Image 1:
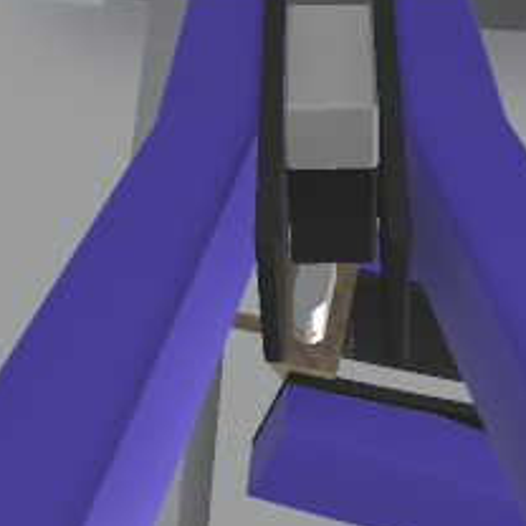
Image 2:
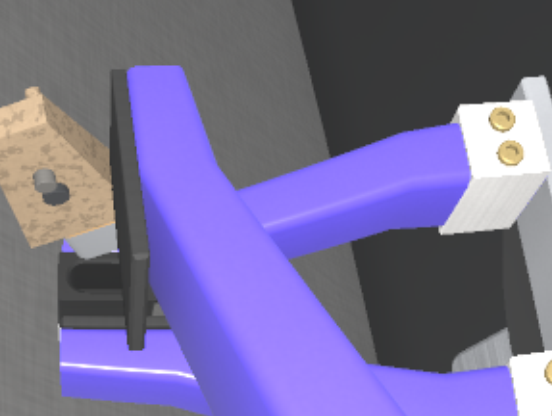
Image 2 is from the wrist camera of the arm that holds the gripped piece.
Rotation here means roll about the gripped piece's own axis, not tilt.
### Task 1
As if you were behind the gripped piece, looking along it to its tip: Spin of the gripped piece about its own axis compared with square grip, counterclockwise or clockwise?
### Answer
counterclockwise

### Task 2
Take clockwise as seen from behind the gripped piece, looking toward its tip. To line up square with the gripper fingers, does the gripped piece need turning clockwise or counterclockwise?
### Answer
clockwise

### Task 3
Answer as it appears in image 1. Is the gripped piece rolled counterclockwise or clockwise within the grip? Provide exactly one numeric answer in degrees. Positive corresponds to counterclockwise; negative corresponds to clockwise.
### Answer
-7
